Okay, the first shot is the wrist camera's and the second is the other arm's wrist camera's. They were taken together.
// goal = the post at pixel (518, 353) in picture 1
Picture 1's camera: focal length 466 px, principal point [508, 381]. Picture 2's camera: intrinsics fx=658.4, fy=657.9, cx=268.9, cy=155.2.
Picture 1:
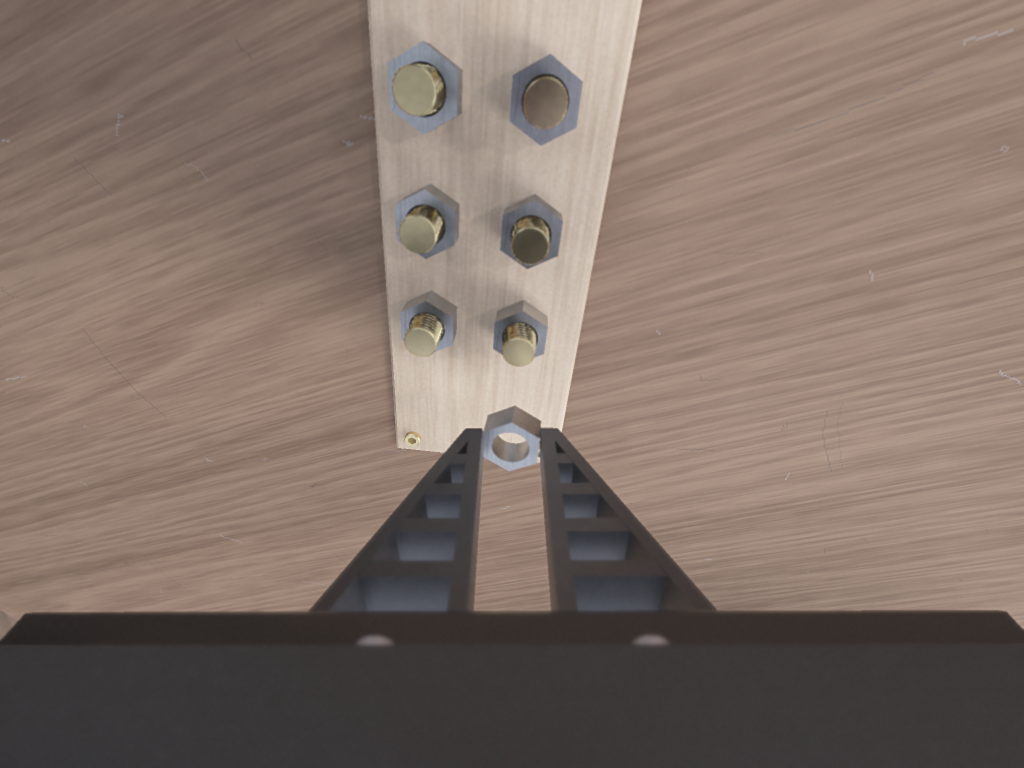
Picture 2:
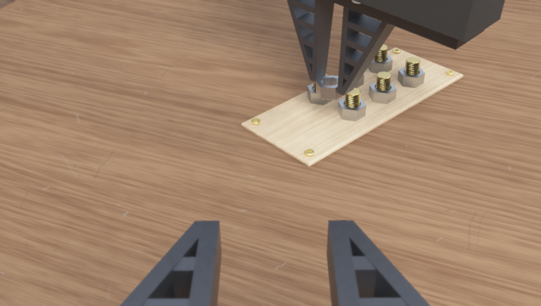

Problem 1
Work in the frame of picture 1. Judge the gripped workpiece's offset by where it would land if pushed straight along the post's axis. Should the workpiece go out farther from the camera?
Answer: No
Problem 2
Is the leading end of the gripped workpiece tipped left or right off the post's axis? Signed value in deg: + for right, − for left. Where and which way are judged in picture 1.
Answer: 4
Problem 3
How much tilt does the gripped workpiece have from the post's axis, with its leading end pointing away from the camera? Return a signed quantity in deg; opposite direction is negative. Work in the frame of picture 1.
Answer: -1
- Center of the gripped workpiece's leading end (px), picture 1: [513, 429]
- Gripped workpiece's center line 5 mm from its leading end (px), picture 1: [511, 442]
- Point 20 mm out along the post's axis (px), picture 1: [514, 403]
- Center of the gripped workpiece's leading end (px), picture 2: [330, 93]
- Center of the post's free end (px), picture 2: [352, 91]
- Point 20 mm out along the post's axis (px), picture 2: [354, 56]
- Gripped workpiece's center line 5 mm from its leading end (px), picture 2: [330, 84]
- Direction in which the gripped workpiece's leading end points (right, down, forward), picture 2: [0.07, 0.83, 0.55]
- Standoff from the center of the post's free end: 5.9 mm
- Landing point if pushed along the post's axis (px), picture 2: [330, 104]
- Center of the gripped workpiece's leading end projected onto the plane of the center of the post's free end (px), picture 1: [515, 414]
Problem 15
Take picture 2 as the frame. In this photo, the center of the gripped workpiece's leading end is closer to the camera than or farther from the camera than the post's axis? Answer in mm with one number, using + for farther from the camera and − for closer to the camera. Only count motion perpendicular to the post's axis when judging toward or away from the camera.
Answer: -13.8
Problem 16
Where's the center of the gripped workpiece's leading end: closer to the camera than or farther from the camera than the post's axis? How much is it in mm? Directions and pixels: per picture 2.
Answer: Closer, 13.8 mm
